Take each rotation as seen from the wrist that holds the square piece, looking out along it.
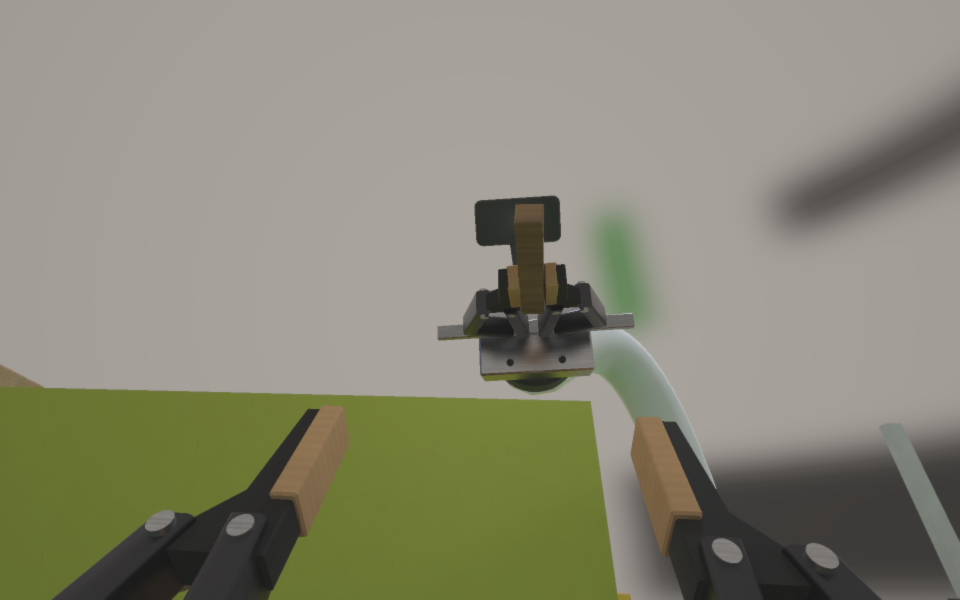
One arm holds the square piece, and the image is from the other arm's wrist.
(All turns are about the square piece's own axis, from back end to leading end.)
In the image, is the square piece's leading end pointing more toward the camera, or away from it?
Toward
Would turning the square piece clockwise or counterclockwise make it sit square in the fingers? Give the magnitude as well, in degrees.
Clockwise, 6 degrees
